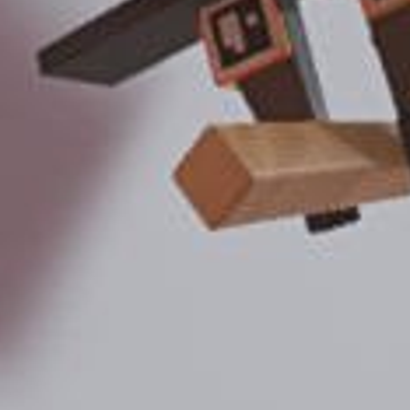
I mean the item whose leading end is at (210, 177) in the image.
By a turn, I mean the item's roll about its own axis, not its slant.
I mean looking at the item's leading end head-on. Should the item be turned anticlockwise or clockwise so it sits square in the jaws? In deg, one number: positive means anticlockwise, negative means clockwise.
-24
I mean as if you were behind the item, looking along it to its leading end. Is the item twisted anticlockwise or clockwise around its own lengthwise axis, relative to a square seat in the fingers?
Clockwise
